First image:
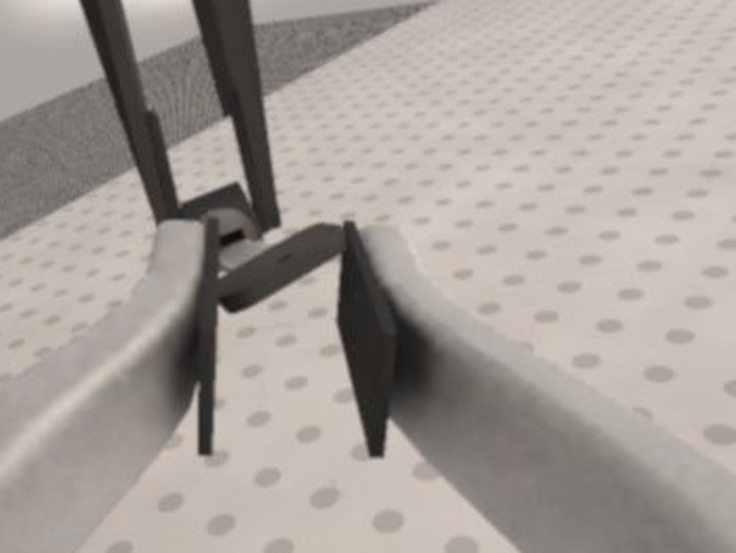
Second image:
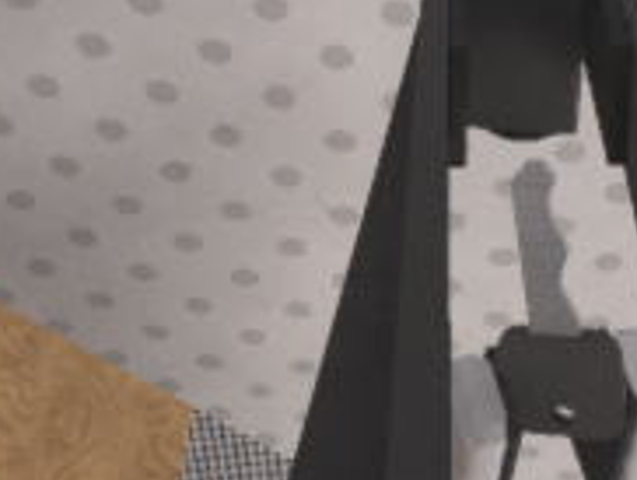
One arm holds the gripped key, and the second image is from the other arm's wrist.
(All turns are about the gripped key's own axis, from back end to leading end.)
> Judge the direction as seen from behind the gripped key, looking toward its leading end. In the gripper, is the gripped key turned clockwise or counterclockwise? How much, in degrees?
31 degrees counterclockwise
